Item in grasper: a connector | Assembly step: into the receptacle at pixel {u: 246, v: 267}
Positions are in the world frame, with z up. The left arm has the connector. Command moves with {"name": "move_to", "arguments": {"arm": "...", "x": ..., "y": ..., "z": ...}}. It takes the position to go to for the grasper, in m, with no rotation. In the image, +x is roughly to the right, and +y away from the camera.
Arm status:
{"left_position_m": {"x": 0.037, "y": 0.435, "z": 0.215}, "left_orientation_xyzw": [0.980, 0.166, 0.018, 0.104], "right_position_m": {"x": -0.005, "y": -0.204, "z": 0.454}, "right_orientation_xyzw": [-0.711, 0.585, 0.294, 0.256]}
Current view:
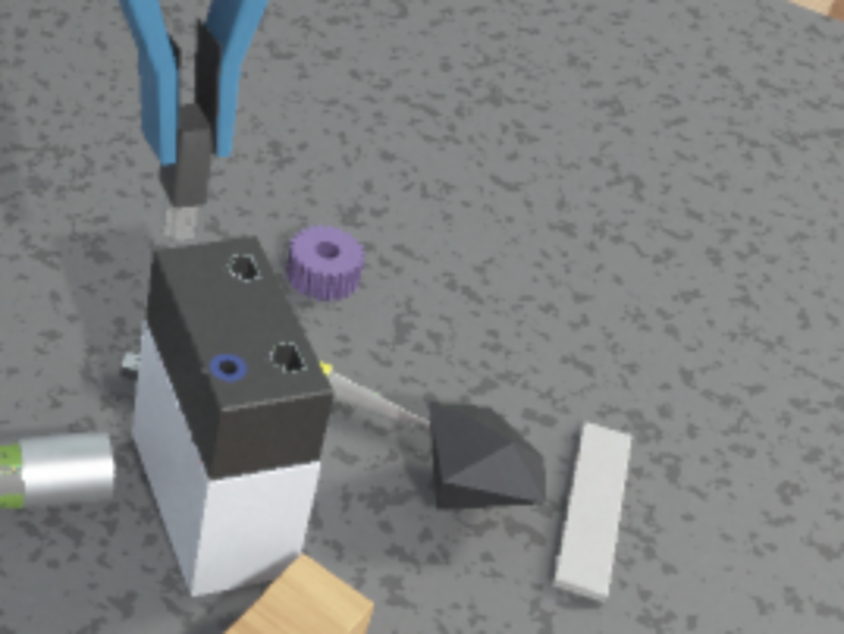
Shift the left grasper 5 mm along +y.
{"name": "move_to", "arguments": {"arm": "left", "x": 0.037, "y": 0.440, "z": 0.215}}
